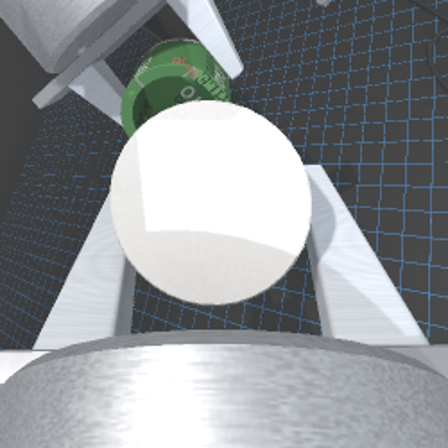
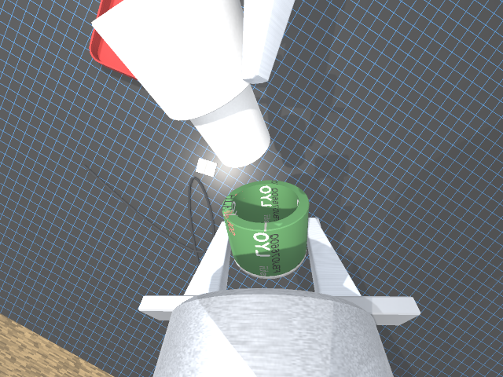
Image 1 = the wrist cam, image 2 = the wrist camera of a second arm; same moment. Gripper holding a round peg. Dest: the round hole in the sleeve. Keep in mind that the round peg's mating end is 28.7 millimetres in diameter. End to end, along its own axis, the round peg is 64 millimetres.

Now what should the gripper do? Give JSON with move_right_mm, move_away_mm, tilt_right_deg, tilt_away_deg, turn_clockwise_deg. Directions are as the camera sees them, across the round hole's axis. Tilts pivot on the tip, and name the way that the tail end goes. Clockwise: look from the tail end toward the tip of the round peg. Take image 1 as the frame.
{"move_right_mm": -19.6, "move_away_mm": -7.0, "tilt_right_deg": 7, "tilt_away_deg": 27, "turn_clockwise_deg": 0}
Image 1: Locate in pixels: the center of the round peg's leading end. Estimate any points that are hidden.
(225, 166)
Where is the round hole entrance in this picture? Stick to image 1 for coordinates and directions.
(175, 116)
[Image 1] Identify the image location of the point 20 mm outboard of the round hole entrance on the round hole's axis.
(170, 143)
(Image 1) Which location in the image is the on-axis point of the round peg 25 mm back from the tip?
(220, 176)
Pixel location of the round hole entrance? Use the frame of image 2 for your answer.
(264, 200)
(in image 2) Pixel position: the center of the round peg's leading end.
(245, 148)
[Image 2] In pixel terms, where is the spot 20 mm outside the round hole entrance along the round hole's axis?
(261, 163)
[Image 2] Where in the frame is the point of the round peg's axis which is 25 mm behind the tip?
(222, 107)
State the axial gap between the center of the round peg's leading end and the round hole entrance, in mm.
21.0
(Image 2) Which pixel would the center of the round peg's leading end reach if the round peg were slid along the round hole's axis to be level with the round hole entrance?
(249, 183)
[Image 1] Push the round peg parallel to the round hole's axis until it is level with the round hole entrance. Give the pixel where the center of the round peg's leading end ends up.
(224, 136)
